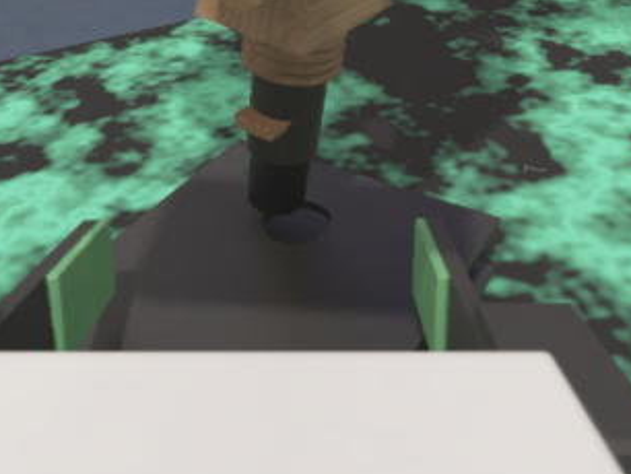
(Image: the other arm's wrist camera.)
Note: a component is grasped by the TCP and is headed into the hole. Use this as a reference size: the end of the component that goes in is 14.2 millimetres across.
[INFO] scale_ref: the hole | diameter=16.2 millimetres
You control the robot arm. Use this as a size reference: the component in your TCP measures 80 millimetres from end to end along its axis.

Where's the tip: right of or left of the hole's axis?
Left
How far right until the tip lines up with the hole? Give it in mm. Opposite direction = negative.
5
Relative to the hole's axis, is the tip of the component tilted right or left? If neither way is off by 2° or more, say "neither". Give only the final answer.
Left
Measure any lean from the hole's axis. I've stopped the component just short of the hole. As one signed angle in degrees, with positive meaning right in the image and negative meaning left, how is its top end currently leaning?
10°
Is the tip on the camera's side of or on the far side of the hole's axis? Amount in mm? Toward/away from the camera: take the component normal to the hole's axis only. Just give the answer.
Far side, 6 mm
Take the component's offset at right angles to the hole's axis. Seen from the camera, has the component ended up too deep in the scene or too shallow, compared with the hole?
Too deep
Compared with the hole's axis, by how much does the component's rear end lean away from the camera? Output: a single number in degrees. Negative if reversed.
-1
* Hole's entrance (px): (297, 221)
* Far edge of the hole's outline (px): (295, 201)
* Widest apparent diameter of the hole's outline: 67 px
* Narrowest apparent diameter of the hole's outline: 41 px
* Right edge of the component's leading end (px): (302, 200)
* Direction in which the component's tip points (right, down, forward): [-0.13, 0.80, 0.58]
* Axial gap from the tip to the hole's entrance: 3 mm
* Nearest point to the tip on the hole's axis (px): (296, 212)
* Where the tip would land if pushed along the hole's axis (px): (276, 207)
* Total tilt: 10°
